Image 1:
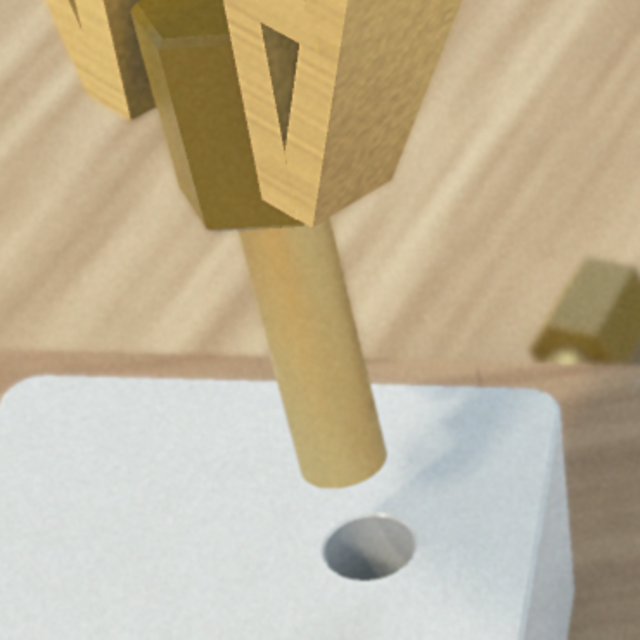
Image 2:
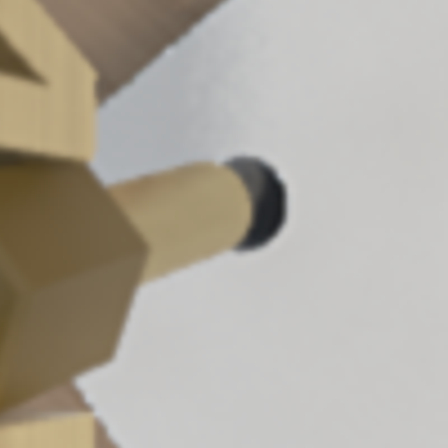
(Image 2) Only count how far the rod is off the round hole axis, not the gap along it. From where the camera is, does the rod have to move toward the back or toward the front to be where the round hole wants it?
back
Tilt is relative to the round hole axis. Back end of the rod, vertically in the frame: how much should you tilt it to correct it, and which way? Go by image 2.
8°, up
